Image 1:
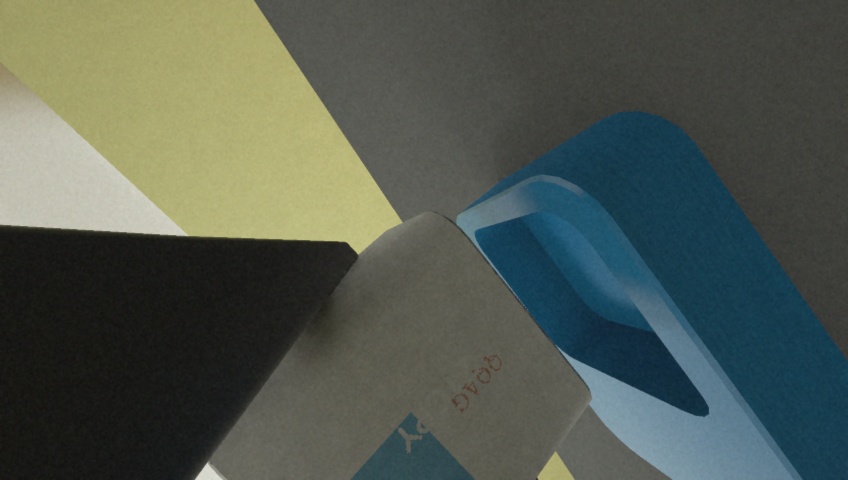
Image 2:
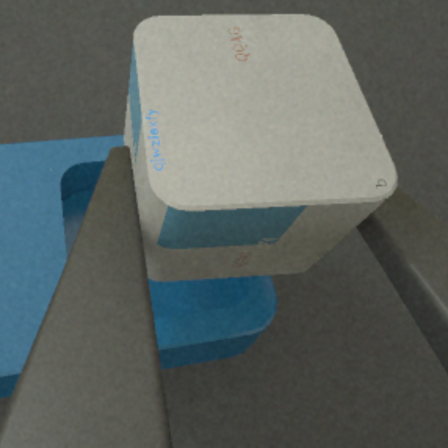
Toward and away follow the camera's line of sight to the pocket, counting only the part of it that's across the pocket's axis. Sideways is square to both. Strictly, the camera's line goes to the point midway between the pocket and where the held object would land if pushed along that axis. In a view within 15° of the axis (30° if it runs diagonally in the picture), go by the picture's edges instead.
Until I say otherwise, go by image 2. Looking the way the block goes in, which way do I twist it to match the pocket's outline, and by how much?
Counterclockwise, 5.3°
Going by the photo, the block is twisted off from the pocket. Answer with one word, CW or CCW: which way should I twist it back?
CCW
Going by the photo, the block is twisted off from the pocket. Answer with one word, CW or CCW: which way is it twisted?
CW
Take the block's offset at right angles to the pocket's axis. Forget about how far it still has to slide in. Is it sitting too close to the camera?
No
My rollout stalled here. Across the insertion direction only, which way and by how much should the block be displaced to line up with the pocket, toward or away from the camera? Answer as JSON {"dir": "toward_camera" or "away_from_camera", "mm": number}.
{"dir": "toward_camera", "mm": 8.7}
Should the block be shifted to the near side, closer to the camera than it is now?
Yes
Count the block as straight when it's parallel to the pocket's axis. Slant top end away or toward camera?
away
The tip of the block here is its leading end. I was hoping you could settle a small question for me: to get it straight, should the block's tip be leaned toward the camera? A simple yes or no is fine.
Yes
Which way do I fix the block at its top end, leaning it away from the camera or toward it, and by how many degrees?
Away from the camera, 7.5°
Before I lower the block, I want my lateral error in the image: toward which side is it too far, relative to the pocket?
The right.
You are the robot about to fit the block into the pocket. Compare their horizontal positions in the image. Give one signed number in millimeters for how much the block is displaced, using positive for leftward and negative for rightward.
-13.3 mm
